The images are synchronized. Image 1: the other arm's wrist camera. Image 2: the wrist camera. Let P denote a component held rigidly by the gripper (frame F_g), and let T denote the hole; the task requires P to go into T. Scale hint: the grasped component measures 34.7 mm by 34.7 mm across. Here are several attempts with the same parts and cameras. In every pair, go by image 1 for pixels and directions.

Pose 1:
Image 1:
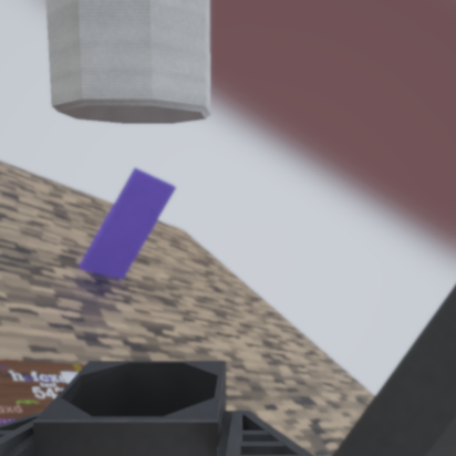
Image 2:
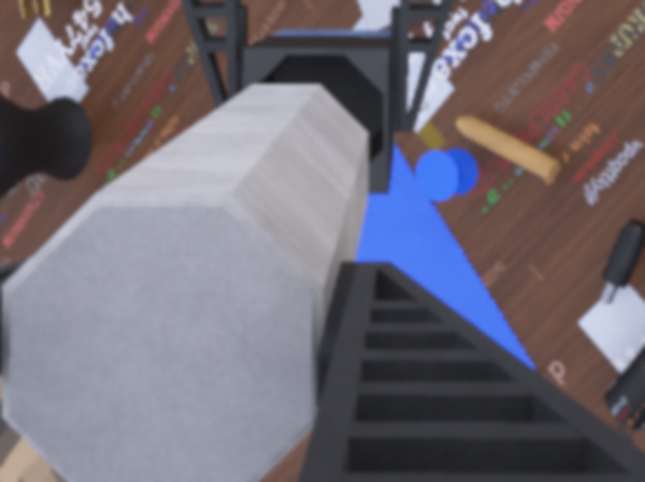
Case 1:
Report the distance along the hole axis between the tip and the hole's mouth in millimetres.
67 mm

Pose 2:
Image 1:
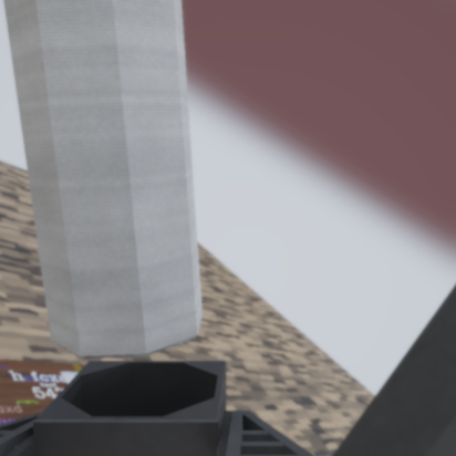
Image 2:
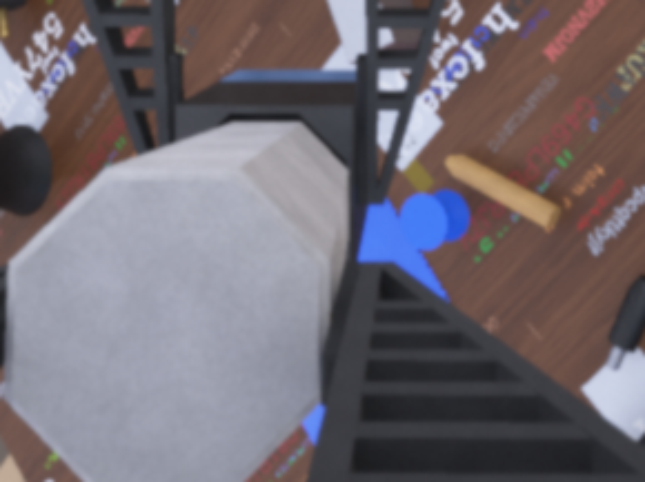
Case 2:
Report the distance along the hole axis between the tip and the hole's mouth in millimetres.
15 mm

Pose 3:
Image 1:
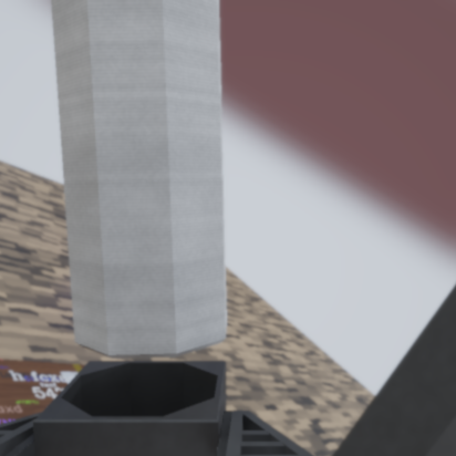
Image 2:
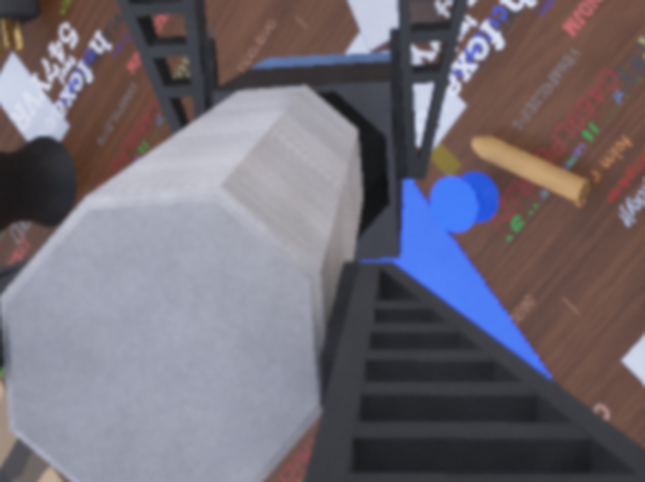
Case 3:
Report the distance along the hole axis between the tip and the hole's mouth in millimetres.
14 mm

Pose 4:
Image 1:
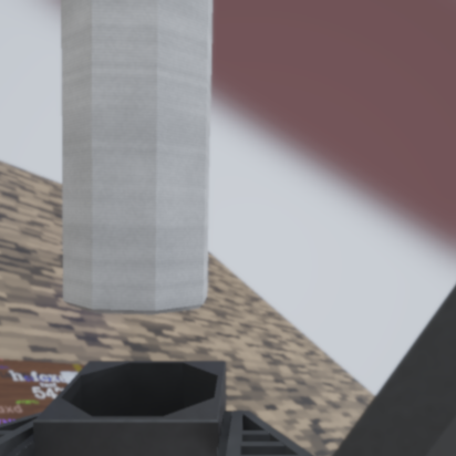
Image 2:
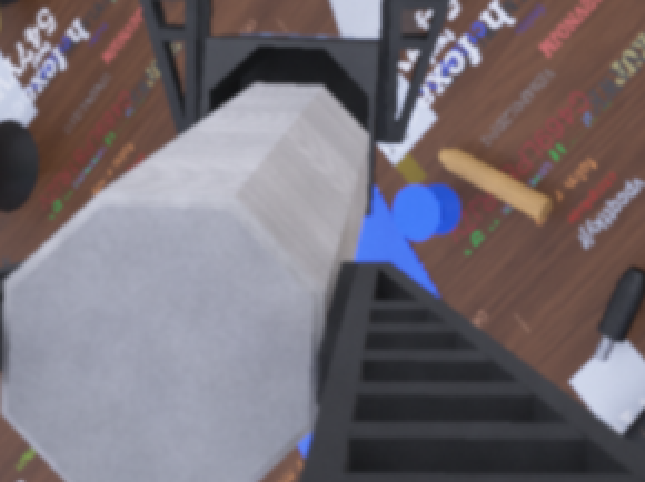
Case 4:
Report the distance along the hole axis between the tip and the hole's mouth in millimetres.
20 mm
